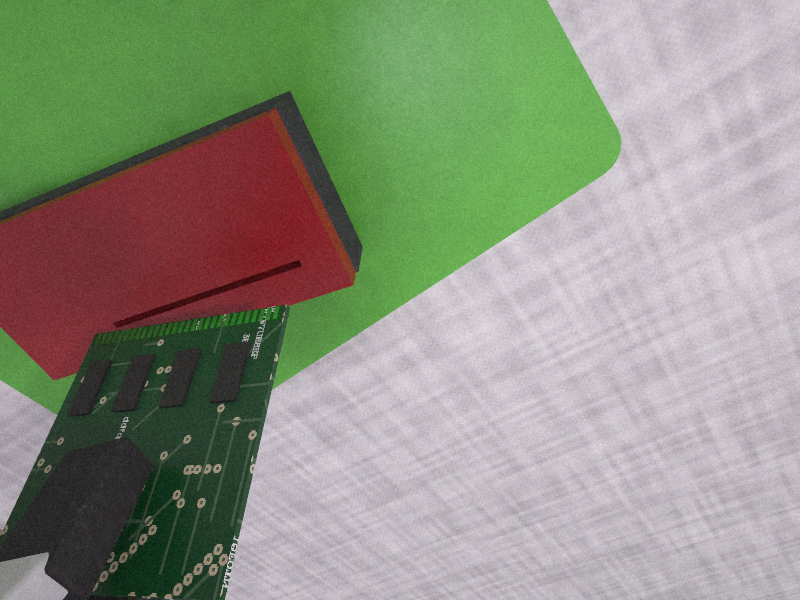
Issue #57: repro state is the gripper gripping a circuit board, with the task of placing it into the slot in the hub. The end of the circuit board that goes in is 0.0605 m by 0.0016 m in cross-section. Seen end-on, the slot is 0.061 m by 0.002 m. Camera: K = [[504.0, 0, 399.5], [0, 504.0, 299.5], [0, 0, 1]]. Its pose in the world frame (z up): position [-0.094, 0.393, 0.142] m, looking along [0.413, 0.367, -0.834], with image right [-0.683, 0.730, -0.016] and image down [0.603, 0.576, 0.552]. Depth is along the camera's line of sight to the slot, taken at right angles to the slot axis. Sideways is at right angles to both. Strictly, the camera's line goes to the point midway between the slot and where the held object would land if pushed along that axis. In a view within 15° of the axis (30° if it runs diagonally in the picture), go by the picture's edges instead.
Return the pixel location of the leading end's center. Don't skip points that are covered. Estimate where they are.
(186, 321)

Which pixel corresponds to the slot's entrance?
(203, 295)

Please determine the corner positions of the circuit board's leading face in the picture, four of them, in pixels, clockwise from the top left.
(98, 332), (283, 304), (286, 307), (103, 335)

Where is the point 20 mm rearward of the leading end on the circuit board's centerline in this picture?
(161, 392)

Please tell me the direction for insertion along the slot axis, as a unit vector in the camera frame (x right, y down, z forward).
[0.02, -0.55, 0.83]

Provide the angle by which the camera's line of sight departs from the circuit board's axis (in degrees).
62

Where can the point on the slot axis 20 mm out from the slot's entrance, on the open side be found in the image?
(175, 339)

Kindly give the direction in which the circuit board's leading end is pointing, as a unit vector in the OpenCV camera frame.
[0.06, -0.82, 0.57]

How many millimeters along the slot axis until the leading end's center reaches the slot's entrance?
12.3 mm

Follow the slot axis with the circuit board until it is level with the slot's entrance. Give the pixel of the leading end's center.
(202, 295)

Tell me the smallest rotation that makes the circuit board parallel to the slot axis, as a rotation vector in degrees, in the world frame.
[13, -18, 0]

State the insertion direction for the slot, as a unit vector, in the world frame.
[0.00, 0.00, -1.00]

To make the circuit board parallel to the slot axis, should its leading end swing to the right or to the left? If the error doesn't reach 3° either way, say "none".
Right

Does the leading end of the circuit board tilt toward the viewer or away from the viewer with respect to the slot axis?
Toward

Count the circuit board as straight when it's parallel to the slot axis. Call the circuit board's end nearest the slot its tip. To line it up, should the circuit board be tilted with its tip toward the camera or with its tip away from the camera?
Tilt it 19° with its tip away from the camera.

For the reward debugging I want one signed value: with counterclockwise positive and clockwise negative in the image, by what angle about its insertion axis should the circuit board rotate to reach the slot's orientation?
2°

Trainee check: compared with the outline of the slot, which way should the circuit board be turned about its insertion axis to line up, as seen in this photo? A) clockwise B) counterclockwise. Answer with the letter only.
B

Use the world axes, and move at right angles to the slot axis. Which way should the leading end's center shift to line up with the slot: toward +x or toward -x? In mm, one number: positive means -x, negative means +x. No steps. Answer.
0.1
